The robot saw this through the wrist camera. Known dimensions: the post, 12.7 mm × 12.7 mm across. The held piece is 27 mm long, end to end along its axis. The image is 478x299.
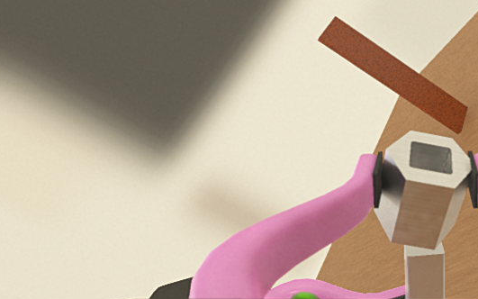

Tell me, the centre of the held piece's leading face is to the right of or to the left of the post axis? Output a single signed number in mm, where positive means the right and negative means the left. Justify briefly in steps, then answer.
Leading end at [414, 218], post at [423, 244]
Gap along the axis ≈ 10.3 mm
Pushed straight on, it lands at [414, 245]
Its miss has a component of 8.5 px to the left
Scale that way ≈ 2.91 px/mm
Offset = 8.5 / 2.91 = 2.9 mm
=> -2.9
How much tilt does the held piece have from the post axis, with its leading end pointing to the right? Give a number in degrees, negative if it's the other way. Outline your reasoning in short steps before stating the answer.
Leading end at [414, 218]
20 mm back along its center line: [426, 173]
If it were straight, that would be at [413, 162]
The difference has a component of 13.2 px to the right
At about 3.14 px/mm, that's 13.2 / 3.14 = 4.2 mm
Its tail end leans asin(4.2 / 20) = 12° that way, so its leading end points to the left
=> -12
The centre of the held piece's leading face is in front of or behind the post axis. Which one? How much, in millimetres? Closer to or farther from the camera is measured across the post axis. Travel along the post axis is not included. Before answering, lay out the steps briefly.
Leading end at [414, 218], post at [423, 244]
Gap along the axis ≈ 10.3 mm
Pushed straight on, it lands at [414, 245]
Its miss has a component of 0.8 px toward the viewer
Scale that way ≈ 1.68 px/mm
Offset = 0.8 / 1.68 = 0.5 mm
=> In front, 0.5 mm
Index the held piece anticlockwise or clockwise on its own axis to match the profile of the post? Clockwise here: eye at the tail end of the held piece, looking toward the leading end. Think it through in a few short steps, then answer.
Across its leading end, its midline runs from [376, 211] to [452, 224]
Matched to the post, that would run from [376, 215] to [451, 220]
So it's rolled about 8° clockwise
=> Anticlockwise
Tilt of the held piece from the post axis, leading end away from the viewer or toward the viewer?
Away
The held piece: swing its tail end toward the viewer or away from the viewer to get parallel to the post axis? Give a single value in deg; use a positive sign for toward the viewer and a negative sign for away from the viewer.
-17
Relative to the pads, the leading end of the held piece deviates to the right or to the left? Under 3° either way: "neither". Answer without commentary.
Left
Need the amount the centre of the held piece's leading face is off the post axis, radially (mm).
3.0 mm
